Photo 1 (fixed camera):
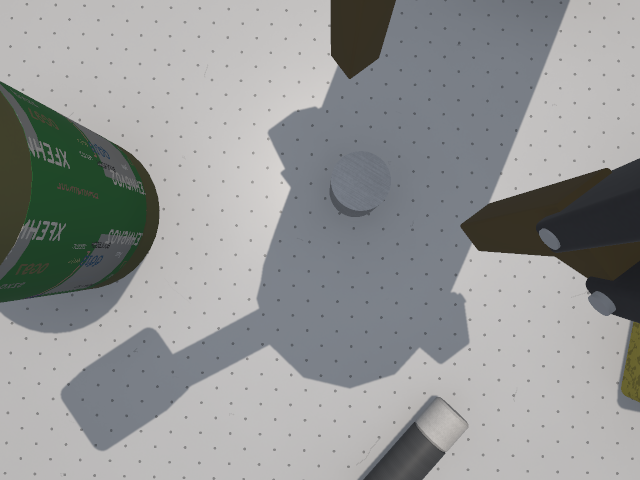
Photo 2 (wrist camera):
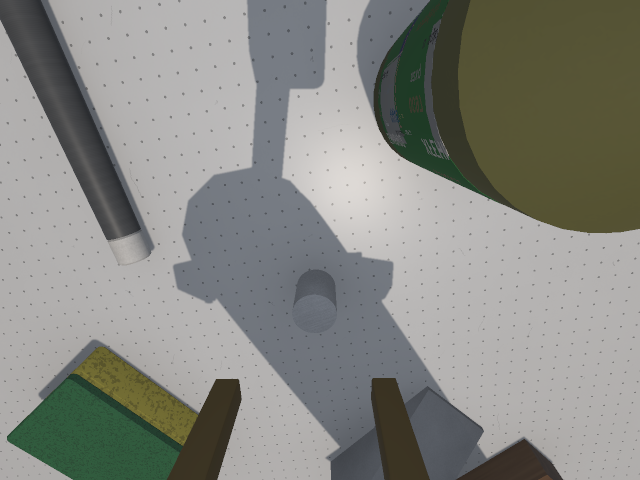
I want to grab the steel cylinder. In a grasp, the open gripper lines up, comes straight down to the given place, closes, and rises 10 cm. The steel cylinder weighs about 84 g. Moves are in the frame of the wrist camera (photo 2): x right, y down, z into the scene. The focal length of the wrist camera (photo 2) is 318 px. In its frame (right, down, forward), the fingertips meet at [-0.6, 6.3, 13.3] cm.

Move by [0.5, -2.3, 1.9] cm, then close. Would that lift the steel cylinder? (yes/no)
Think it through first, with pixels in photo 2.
Open fingertips: [260, 322] and [375, 321]
Their height above the table: 3.3 cm
Way in: clear.
Between the pads: nothing. They close 0.5 cm short of it.
Answer: no
